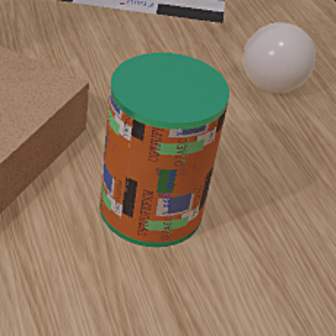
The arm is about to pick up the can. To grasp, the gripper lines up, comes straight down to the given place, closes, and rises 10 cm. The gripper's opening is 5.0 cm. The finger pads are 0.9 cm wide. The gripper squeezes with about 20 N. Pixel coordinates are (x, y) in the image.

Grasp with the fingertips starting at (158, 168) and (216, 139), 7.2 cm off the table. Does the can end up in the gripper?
No.
